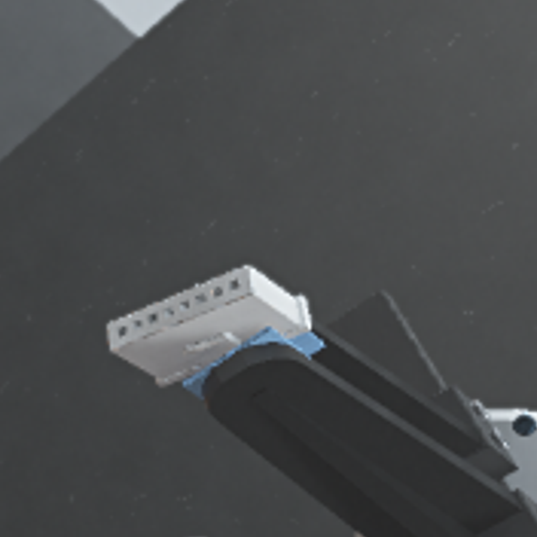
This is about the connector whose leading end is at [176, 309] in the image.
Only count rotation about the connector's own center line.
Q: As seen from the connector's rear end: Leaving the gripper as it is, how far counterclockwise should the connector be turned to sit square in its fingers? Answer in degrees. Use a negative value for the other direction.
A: -16
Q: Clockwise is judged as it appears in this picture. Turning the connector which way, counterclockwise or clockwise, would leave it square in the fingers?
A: counterclockwise
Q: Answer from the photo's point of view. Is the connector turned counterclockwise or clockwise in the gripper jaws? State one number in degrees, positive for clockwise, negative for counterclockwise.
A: 16
